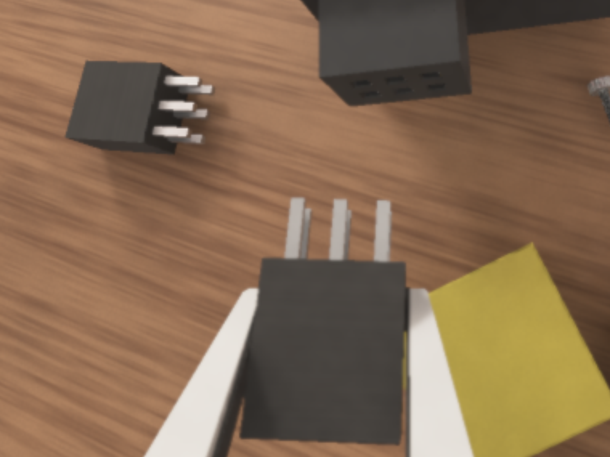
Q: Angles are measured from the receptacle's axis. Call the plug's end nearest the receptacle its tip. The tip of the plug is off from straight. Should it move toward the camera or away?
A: toward
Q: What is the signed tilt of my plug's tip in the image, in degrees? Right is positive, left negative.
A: 4°
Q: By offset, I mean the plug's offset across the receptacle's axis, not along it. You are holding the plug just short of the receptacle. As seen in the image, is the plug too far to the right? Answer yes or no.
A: No
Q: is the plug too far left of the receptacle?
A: yes
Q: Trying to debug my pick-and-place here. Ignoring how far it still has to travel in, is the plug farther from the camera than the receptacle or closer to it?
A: Closer
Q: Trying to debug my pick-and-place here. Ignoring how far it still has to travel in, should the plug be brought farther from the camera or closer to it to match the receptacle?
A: Farther
